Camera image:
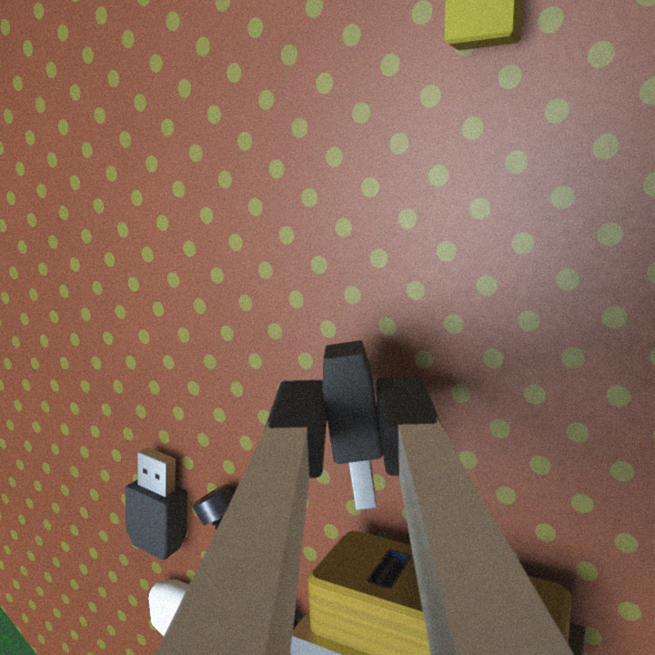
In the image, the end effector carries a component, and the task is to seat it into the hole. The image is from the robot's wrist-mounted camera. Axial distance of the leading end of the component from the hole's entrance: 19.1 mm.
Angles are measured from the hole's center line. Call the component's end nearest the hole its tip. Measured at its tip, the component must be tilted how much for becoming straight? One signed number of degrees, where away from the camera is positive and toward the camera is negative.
+3.0°
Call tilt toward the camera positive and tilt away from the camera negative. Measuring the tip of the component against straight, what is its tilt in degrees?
+3.0°
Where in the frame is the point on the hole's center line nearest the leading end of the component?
[388, 493]
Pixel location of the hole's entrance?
[389, 568]
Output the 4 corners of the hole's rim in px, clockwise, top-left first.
[390, 550], [410, 555], [389, 587], [368, 581]
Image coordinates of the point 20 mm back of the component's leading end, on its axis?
[353, 411]
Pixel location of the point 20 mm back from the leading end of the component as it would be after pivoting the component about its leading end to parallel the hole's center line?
[363, 412]
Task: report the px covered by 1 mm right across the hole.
4.3
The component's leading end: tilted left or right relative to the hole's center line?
right
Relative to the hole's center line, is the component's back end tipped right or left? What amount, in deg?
6.4 deg left
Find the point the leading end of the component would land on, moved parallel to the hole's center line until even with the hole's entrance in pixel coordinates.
[367, 571]
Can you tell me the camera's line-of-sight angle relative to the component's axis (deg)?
64.1
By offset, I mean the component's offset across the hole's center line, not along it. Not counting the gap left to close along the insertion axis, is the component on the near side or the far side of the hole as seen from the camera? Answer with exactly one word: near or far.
near
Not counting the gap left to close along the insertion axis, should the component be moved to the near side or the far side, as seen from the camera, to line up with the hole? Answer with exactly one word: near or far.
far
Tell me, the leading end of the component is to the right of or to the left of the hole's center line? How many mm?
5.2 mm left
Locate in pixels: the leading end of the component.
[365, 496]
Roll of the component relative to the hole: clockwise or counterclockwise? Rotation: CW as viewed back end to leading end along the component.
counterclockwise
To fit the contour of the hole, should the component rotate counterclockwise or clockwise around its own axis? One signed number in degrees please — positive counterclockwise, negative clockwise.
-27.1
